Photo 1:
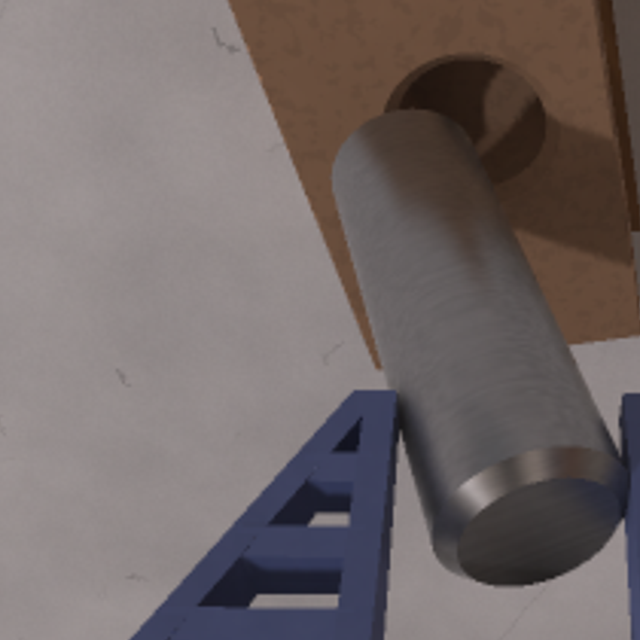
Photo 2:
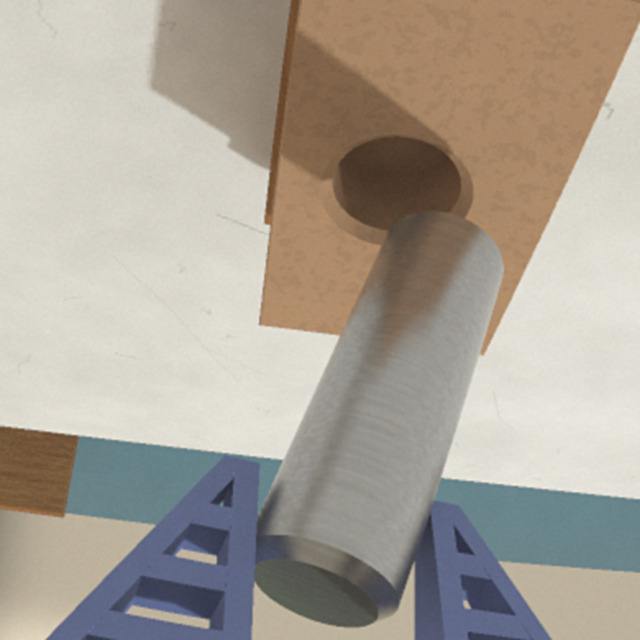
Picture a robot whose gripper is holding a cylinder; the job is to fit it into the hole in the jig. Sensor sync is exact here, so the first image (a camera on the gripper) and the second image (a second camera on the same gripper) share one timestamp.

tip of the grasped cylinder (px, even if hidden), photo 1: (402, 166)
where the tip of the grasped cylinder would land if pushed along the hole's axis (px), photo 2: (444, 213)
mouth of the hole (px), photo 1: (471, 134)
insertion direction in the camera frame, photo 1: [0.01, -0.69, 0.72]
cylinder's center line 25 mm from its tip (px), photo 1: (444, 279)

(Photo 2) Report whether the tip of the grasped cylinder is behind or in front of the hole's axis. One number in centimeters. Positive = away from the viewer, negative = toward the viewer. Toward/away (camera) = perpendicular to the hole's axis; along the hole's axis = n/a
0.46

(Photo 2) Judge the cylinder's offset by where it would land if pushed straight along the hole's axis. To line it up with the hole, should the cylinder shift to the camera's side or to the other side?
the camera's side

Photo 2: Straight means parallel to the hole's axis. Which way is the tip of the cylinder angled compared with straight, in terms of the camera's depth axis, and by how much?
Away from the camera, 6°

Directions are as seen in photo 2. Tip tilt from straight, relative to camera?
6° away from the camera.
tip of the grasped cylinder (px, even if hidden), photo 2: (445, 253)
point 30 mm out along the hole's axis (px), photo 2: (394, 333)
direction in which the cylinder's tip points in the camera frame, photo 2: [0.33, -0.77, 0.55]
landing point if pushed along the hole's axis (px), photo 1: (407, 128)

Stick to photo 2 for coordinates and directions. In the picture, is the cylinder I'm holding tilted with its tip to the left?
No
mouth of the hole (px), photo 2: (396, 194)
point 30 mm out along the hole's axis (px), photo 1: (463, 268)
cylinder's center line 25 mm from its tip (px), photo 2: (404, 361)
